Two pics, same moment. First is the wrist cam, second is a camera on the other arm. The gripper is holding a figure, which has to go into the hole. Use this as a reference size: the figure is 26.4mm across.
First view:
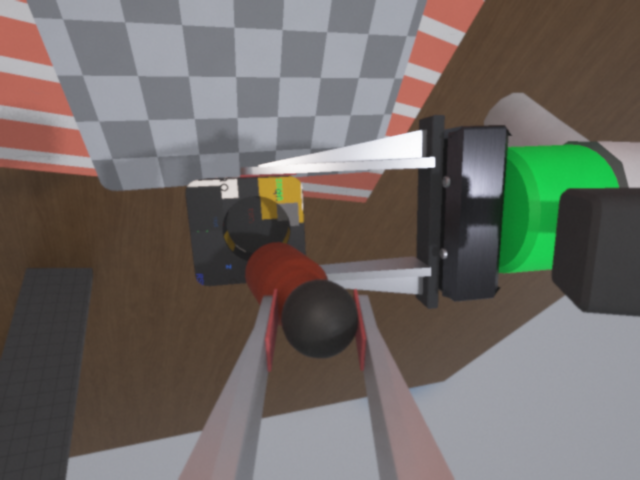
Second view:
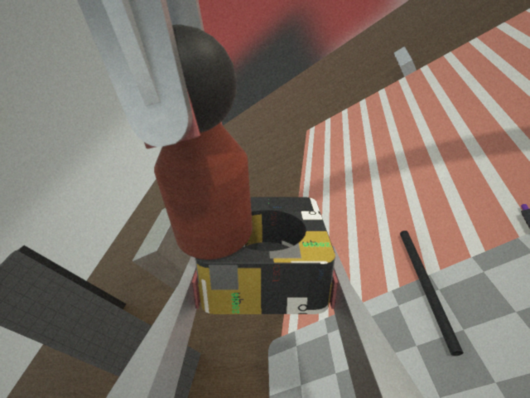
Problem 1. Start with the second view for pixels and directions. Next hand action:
Swing the figure's tail end 2° to the right and 14° away from the viewer, pivoting on its leading end. Shift the figure 1.89 cm to the right and 0.49 cm away from the viewer. Then slide it straight in.
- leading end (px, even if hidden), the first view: (275, 271)
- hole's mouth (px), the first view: (256, 229)
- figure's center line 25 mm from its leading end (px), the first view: (293, 290)
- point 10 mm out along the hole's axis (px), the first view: (256, 234)
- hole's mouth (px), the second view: (267, 228)
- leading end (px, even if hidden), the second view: (214, 229)
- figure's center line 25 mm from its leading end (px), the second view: (203, 170)
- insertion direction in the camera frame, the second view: [0.00, 0.90, 0.43]
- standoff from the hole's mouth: 0.33 cm
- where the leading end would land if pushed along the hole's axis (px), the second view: (215, 238)
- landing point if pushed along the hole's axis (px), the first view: (275, 269)

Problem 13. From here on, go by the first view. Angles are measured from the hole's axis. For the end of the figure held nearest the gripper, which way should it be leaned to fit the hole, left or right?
left

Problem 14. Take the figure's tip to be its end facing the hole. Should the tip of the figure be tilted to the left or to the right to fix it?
The tip should be tilted to the right.

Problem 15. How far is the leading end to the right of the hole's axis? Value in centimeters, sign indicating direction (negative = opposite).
0.73

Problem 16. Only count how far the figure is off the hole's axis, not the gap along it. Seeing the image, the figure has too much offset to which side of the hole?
The right
